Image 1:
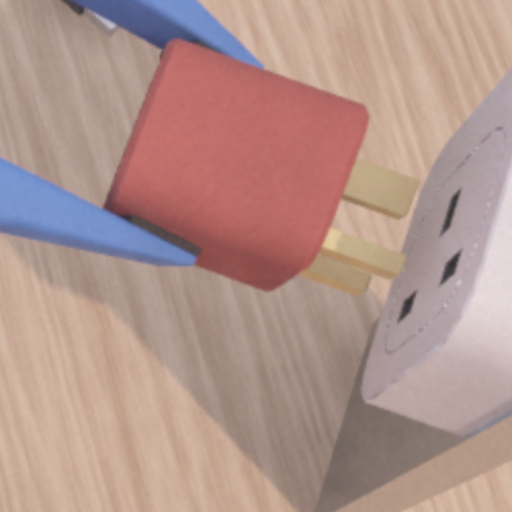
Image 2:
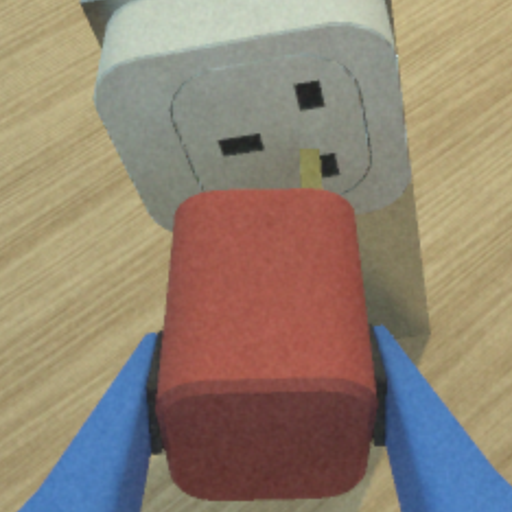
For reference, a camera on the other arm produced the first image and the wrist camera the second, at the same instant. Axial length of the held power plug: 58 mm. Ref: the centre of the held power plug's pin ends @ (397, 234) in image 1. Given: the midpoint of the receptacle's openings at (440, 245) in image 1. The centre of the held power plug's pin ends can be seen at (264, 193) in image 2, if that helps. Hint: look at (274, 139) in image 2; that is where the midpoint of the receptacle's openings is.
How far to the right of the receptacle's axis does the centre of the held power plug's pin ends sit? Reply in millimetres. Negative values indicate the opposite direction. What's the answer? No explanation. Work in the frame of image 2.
-2.6
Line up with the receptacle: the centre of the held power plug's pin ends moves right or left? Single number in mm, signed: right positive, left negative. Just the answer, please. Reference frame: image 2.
2.6
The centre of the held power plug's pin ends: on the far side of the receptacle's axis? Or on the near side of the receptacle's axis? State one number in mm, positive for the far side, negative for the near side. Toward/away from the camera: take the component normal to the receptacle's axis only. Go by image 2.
10.7
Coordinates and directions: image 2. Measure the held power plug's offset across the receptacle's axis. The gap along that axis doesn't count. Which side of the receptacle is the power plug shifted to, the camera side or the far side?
The far side, 10.7 mm.
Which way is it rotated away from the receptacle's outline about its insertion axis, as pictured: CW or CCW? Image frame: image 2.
CW
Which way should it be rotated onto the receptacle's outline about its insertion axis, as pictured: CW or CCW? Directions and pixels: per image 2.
CCW
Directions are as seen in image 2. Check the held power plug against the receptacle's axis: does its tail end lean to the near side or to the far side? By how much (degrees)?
1.8 degrees to the near side
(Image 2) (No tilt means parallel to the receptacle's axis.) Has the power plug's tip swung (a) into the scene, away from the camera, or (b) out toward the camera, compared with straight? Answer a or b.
a
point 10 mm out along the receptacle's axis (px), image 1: (391, 228)
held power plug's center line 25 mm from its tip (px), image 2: (266, 287)
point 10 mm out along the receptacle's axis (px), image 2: (276, 174)
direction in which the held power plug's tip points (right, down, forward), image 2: [-0.03, -0.69, 0.73]
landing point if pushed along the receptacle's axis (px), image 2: (264, 173)
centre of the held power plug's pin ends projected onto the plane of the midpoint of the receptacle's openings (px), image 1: (427, 244)
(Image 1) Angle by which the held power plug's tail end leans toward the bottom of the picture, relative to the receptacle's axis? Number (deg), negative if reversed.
-1.2
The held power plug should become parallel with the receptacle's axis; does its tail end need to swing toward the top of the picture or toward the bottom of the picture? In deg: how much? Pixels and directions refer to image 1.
1.2 degrees down
